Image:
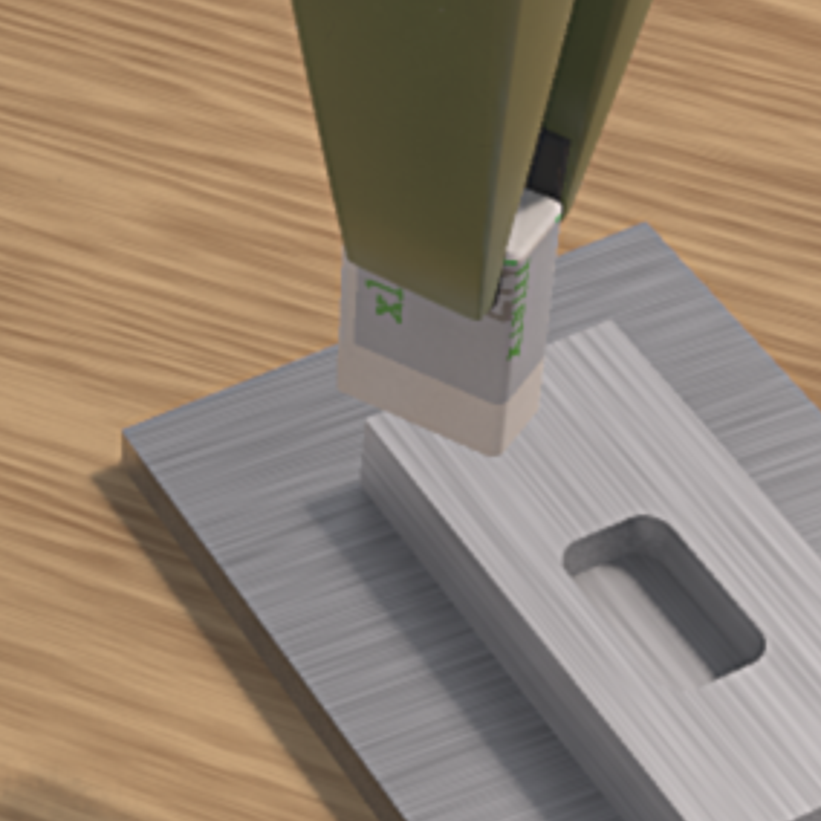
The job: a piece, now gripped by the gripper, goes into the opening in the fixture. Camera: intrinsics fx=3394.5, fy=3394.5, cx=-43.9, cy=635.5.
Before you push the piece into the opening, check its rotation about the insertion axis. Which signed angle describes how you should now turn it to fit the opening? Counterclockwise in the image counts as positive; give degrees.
-28°
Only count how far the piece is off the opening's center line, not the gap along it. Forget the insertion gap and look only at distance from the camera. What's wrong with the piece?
Too close to the camera.
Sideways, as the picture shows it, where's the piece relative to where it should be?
Too far left
